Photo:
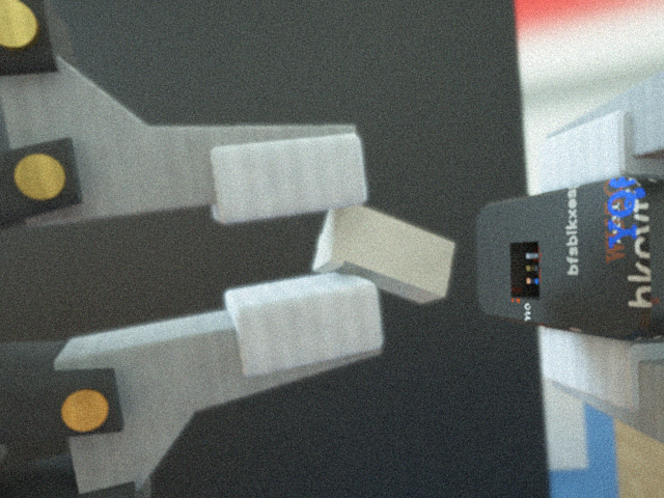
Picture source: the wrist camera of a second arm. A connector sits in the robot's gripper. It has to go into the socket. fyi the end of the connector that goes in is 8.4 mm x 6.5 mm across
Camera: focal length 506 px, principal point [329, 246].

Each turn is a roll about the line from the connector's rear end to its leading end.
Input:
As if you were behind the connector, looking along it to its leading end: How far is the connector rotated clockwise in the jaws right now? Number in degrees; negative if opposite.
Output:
-20.5
